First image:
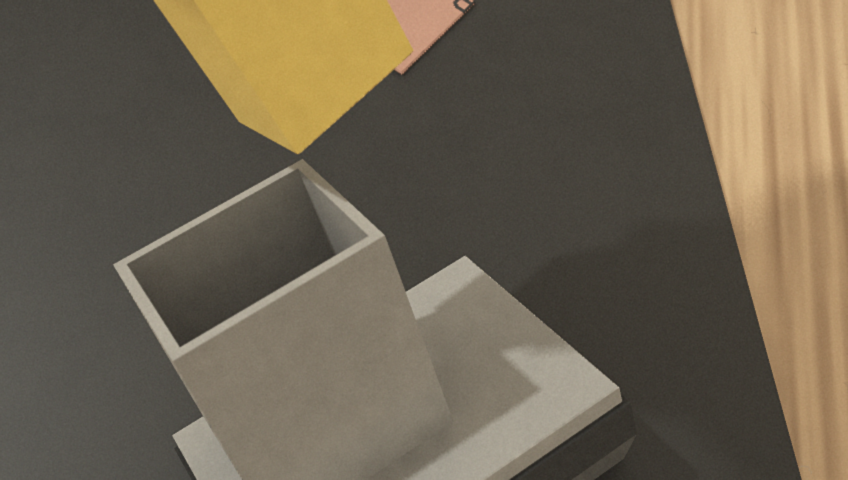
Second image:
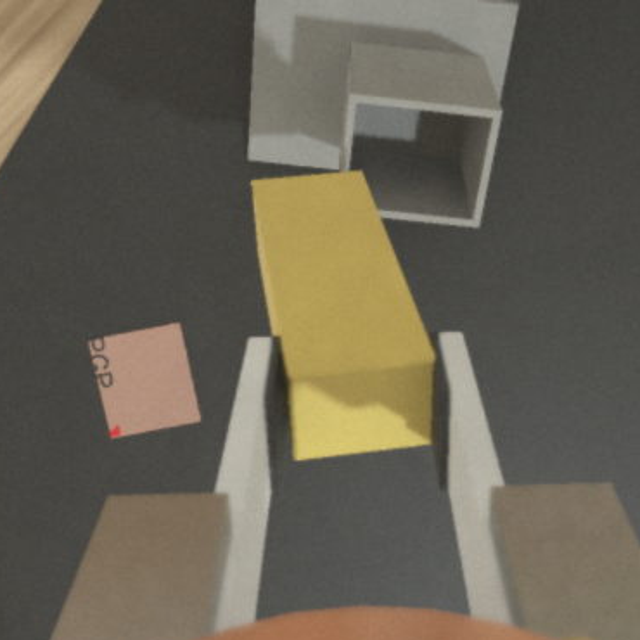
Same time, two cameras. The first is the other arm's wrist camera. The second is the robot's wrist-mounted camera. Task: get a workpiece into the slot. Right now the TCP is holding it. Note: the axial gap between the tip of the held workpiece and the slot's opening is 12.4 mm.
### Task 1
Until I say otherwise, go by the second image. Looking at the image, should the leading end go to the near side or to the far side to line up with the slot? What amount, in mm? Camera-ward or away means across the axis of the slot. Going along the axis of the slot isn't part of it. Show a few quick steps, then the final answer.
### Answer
The second image: leading end at [308, 212], slot at [416, 163]
The first image: leading end at [326, 89], slot at [243, 250]
Let g be the gap along the axis, d the offset away from the second image's camera, and s the offset to the right in the second image
s ≈ -25.5 mm
In the second image it looks 7.5 mm out along the axis: 0.37 g + 0.92 d + 0.13 s = 7.5
In the first image it looks 17.7 mm out along the axis: 0.82 g + 0.55 d - 0.15 s = 17.7
Solving: g = 12.4 mm, d = 6.8 mm
So: Near side, 6.8 mm
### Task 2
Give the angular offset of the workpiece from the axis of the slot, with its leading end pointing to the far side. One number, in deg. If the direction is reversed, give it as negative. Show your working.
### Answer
Leading end at [308, 212]
50 mm back along its center line: [340, 328]
If it were straight, that would be at [296, 321]
The difference has a component of 9.8 px to the far side
At about 4.5 px/mm, that's 9.8 / 4.5 = 2.2 mm
Its tail end leans asin(2.2 / 50) = 3° that way, so its leading end points to the near side
So: -3
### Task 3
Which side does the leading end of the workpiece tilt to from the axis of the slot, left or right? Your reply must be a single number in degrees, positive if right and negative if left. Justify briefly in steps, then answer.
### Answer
Leading end at [308, 212]
50 mm back along its center line: [340, 328]
If it were straight, that would be at [296, 321]
The difference has a component of 43.4 px right
At about 5.2 px/mm, that's 43.4 / 5.2 = 8.3 mm
Its tail end leans asin(8.3 / 50) = 10° that way, so its leading end points left
So: -10
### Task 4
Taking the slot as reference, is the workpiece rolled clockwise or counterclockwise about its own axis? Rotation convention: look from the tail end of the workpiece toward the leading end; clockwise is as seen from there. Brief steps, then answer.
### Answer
Across its leading end, its midline runs from [257, 217] to [359, 207]
Matched to the slot, that would run from [257, 210] to [358, 213]
So it's rolled about 8° counterclockwise
So: Counterclockwise
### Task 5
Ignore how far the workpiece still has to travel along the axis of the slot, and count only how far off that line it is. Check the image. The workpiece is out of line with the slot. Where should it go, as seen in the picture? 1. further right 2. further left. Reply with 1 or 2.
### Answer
1
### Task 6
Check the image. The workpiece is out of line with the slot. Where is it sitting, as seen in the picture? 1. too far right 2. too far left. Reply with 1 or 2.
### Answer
2
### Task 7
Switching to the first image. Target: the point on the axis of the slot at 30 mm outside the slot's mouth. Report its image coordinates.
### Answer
[165, 88]
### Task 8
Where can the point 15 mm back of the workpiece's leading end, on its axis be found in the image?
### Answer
[280, 15]
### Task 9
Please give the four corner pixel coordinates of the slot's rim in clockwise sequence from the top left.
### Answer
[126, 264], [297, 168], [368, 236], [179, 347]
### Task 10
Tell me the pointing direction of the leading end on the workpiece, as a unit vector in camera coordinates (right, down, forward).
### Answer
[0.40, 0.66, 0.64]
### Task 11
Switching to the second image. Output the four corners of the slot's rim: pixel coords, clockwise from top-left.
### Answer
[356, 102], [493, 117], [473, 220], [344, 206]
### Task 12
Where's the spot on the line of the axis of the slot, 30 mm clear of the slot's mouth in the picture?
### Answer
[423, 216]
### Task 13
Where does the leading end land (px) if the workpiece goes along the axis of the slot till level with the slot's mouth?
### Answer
[310, 191]
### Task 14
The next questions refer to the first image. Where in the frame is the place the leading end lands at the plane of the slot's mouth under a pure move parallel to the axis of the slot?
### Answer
[349, 150]
